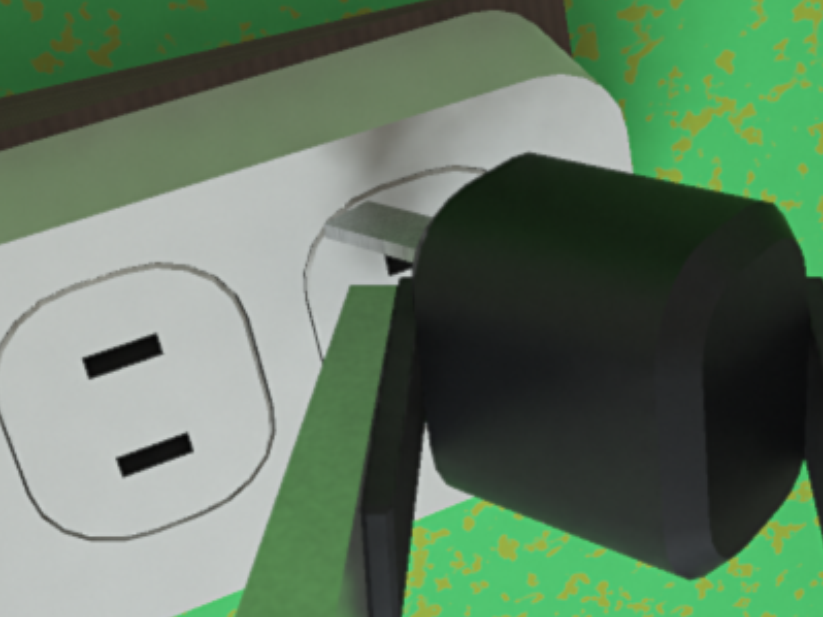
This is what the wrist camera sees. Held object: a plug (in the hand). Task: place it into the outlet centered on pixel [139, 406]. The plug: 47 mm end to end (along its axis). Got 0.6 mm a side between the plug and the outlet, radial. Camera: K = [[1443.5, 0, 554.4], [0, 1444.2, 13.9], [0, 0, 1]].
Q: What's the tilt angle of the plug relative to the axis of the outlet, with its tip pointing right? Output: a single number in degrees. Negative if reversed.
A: -33.1
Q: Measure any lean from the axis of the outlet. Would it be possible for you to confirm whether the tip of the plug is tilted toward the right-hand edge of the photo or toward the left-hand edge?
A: It is tilted toward the left-hand edge.
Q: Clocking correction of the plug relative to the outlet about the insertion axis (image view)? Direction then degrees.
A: CCW 8.1 deg
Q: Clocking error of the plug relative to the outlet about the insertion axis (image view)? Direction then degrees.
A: CW 8.1 deg
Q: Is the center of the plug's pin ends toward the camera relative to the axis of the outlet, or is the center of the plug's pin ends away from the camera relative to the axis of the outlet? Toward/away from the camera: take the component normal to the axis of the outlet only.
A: toward
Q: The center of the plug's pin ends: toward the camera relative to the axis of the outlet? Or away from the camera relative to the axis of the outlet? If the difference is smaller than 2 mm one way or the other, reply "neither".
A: toward
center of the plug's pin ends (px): [351, 275]
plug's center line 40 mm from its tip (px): [689, 375]
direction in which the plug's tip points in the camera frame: [-0.81, -0.11, 0.58]
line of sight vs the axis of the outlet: 34.6°
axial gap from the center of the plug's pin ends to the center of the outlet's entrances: 3.7 mm
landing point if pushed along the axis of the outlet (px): [342, 257]
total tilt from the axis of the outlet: 33.1°
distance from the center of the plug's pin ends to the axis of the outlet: 25.2 mm
